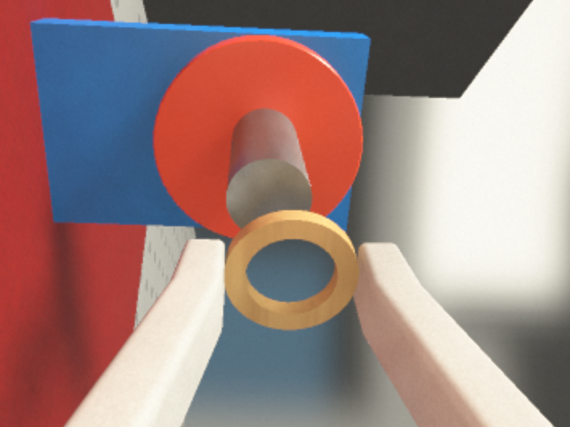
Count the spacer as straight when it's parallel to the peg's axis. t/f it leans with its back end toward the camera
false
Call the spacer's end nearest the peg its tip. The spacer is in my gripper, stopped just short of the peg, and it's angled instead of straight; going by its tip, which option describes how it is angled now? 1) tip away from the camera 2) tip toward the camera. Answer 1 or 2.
2
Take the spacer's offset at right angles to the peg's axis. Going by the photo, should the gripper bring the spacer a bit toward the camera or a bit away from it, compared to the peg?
A bit toward the camera, 15.4 mm.
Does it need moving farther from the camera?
No.
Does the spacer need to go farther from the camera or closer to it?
Closer to the camera, by 15.4 mm.
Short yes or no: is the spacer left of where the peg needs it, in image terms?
No
